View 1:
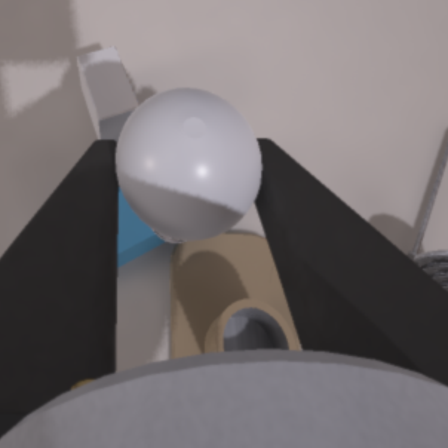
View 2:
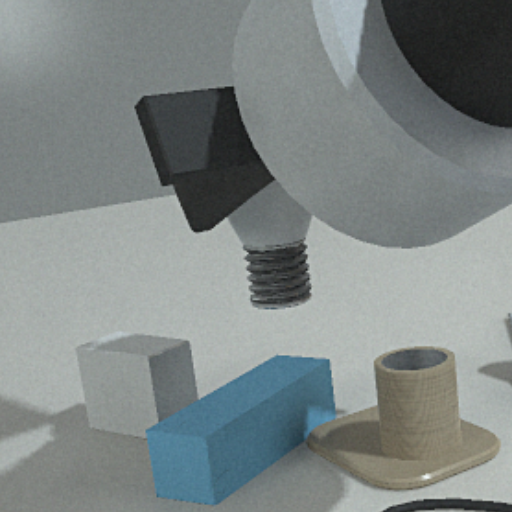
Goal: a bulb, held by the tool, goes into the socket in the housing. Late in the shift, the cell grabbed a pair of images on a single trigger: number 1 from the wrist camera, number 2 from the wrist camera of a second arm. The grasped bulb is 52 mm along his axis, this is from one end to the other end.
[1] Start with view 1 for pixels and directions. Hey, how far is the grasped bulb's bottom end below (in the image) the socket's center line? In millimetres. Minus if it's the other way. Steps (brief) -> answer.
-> Leading end at (175, 212), socket at (256, 346)
Gap along the axis ≈ 16.1 mm
Pushed straight in, it lands at (171, 228)
Its miss has a component of 118.0 px up in the image
Scale that way ≈ 4.05 px/mm
Offset = 118.0 / 4.05 = 29.1 mm
So: -29.1
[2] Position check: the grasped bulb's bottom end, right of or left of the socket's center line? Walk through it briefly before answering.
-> Leading end at (175, 212), socket at (256, 346)
Gap along the axis ≈ 16.1 mm
Pushed straight in, it lands at (171, 228)
Its miss has a component of 71.9 px left
Scale that way ≈ 3.48 px/mm
Offset = 71.9 / 3.48 = 20.7 mm
So: left
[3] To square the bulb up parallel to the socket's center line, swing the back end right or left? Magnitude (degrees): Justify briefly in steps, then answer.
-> Leading end at (175, 212)
50 mm back along its center line: (193, 133)
If it were straight, that would be at (193, 133)
The difference has a component of 0.0 px left
At about 4.99 px/mm, that's 0.0 / 4.99 = 0.0 mm
Its back end leans asin(0.0 / 50) = 0° that way
So: 0°
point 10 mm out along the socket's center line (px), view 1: (264, 342)
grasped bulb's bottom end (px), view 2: (281, 301)
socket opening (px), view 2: (414, 359)
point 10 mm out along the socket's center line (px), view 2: (411, 323)
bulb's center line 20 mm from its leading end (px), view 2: (272, 227)
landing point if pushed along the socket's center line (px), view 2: (288, 357)
